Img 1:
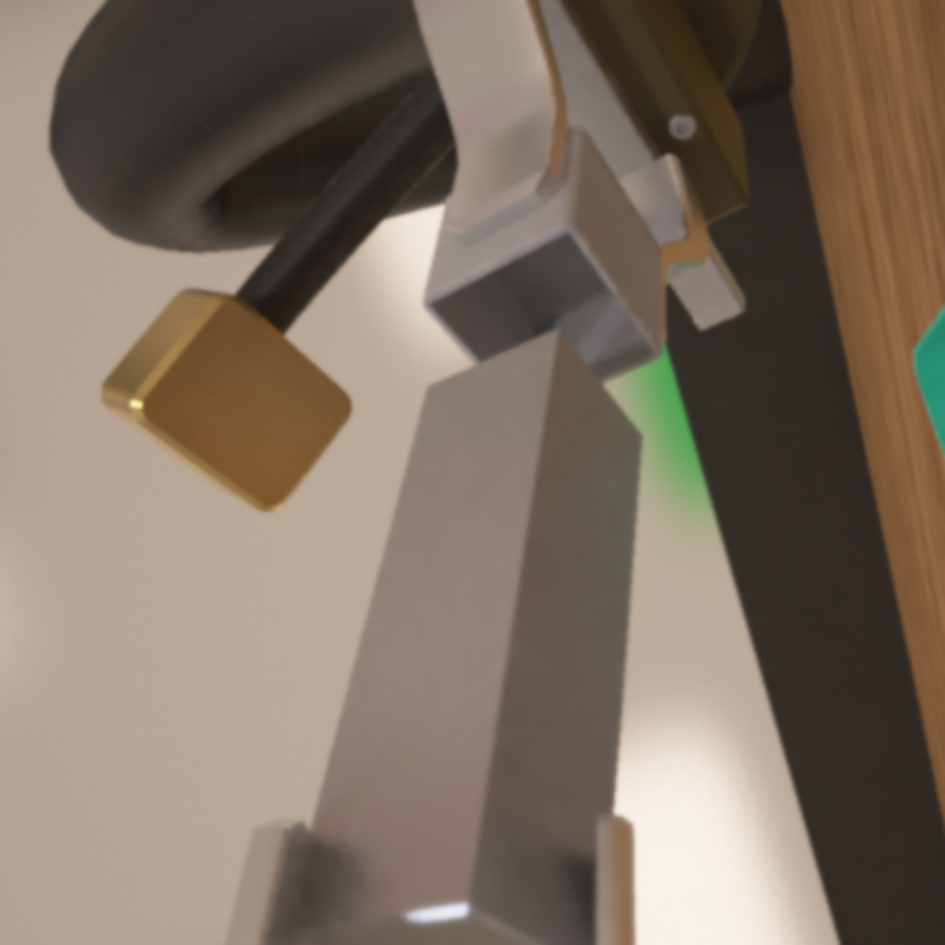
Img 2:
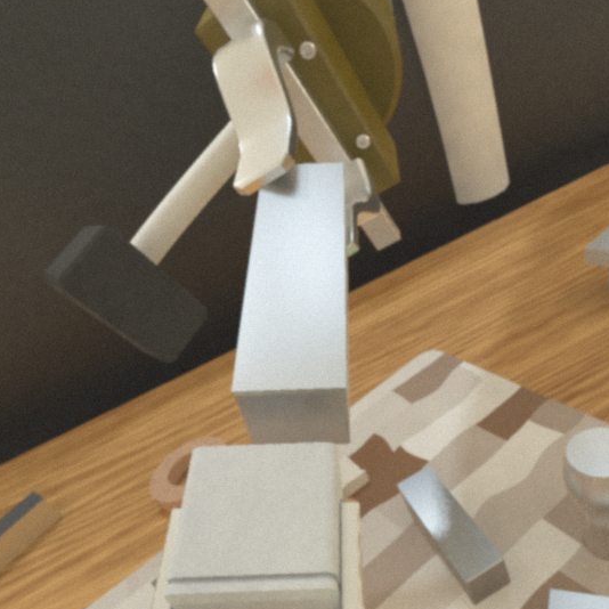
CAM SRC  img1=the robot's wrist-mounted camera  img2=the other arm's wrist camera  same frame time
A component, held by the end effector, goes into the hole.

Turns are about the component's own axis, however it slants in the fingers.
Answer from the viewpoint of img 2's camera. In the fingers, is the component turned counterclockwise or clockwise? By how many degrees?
30° clockwise
